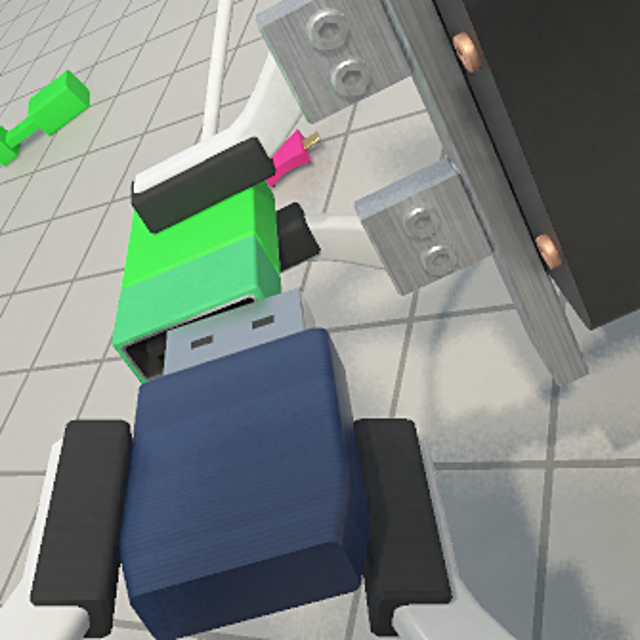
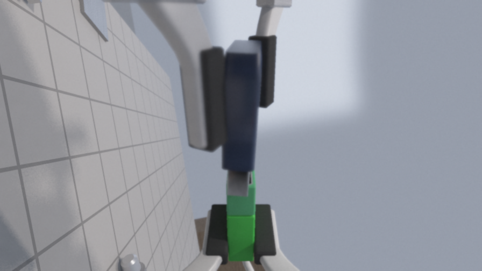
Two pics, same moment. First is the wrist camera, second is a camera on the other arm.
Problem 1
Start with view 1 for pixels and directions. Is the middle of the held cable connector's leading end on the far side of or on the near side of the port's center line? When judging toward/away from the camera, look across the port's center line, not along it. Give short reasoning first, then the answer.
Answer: View 1: tip at (240,325), port at (197,338)
View 2: tip at (240,176), port at (241,166)
Let g be the gap along the axis, d the offset away from view 1's camera, and s the offset to the right in view 1
s ≈ 5.6 mm
In view 1 it looks -2.0 mm out along the axis: 0.66 g + 0.75 d - 0.03 s = -2.0
In view 2 it looks -0.3 mm across the axis (right is positive): -0.88 d - 0.47 s = -0.3
Solving: g = 0.2 mm, d = -2.6 mm
Answer: near side

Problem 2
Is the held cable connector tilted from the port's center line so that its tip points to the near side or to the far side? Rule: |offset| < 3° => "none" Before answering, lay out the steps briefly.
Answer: Tip at (240,325)
30 mm back along its center line: (243,511)
If it were straight, that would be at (243,519)
The difference has a component of 7.6 px to the near side
At about 6.54 px/mm, that's 7.6 / 6.54 = 1.2 mm
Its back end leans asin(1.2 / 30) = 2° that way, so its tip points to the far side
Answer: none

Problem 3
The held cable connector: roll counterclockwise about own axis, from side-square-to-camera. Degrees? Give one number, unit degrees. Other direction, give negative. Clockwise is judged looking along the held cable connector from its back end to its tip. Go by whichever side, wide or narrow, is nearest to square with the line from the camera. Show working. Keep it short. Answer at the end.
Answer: Across its tip, its midline runs from (175,346) to (307,303)
Square to the camera, that would run from (169,326) to (312,323)
So it's rolled about 21° counterclockwise
Answer: +21

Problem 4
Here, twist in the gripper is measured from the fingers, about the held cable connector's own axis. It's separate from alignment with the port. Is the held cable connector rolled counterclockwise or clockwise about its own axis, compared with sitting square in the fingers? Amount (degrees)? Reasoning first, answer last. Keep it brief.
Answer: Across its tip, its midline runs from (175,346) to (307,303)
Square in the fingers, that would run from (169,325) to (312,324)
So it's rolled about 22° counterclockwise
Answer: counterclockwise, 22°

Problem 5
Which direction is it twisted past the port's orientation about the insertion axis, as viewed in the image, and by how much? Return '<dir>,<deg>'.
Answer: clockwise,5
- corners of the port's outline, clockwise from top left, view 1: (123,347), (251,295), (273,329), (146,378)
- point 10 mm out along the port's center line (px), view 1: (195,393)
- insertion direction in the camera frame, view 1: [-0.01, -0.50, 0.86]
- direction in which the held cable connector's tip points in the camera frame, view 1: [-0.01, -0.47, 0.88]
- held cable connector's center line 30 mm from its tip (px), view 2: (244,83)
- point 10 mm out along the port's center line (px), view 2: (241,140)
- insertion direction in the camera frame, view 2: [0.00, 0.90, 0.44]
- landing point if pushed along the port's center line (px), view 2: (240,177)
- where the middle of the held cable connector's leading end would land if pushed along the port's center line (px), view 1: (240,323)
